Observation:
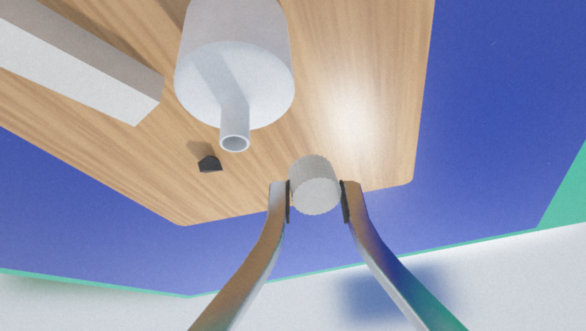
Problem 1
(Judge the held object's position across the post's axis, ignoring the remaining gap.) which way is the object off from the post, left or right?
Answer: right
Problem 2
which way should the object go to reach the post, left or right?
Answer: left
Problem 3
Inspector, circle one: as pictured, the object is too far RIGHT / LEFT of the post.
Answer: Right
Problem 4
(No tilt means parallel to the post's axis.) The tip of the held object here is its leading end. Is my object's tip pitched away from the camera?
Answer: Yes.
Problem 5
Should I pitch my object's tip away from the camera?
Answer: No.
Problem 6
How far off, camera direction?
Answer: 5.4 mm too far from the camera.
